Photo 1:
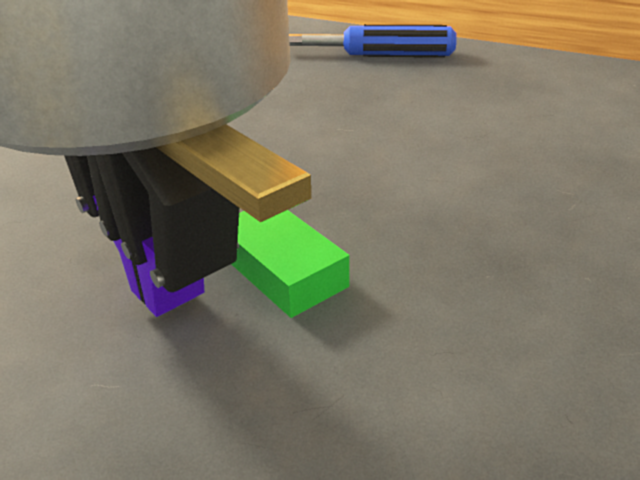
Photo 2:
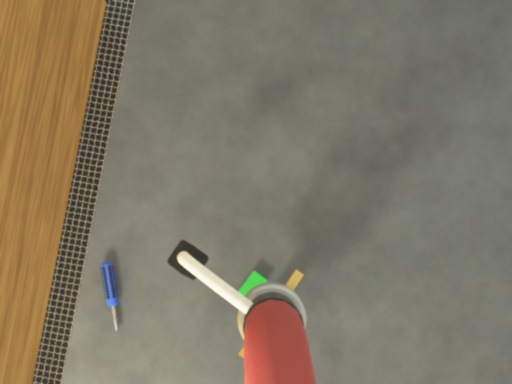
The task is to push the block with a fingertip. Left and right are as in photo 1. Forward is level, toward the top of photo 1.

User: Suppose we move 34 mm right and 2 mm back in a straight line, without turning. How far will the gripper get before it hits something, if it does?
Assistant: About 21 mm
